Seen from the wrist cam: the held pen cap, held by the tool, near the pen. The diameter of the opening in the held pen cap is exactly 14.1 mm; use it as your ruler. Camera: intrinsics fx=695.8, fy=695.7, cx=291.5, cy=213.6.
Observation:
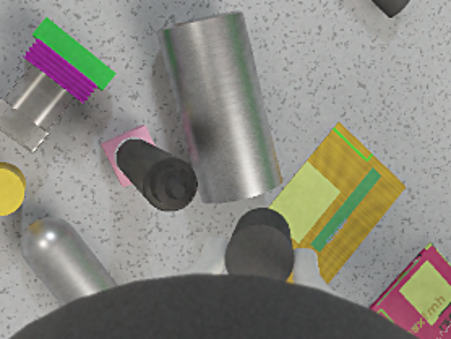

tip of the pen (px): (178, 191)
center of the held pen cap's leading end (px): (262, 235)
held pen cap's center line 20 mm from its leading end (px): (261, 246)
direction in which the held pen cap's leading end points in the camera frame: [-0.02, -0.11, 0.99]
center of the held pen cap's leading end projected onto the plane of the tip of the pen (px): (251, 227)
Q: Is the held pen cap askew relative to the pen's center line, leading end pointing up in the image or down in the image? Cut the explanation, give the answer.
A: down
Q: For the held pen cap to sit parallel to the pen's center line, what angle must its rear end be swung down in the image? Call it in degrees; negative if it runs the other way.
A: 3.5
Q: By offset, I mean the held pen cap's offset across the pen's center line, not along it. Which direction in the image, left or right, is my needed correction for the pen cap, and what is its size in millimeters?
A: Left, 22.4 mm
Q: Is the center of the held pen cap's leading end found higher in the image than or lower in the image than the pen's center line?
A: lower
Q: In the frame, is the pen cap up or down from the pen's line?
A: It's down from the line in the frame.
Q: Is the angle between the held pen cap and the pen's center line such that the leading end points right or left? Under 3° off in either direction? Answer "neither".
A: right
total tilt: 17.9°
